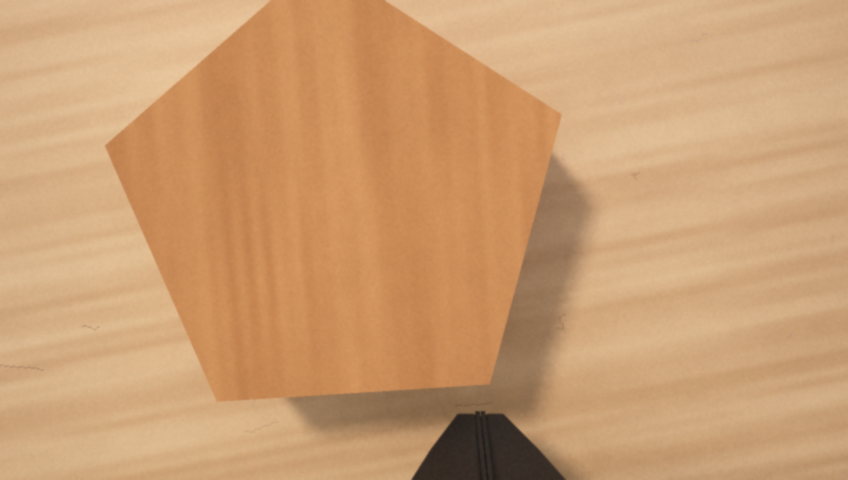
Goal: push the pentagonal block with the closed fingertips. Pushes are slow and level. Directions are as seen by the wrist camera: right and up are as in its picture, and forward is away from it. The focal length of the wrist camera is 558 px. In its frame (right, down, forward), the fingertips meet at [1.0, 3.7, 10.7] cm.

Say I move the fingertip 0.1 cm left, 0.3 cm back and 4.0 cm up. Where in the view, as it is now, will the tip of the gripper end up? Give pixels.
[473, 222]

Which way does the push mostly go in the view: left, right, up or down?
up

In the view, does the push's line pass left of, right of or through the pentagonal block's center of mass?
Right of it

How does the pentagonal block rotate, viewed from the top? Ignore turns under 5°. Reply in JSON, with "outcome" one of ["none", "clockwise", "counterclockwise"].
{"outcome": "counterclockwise"}
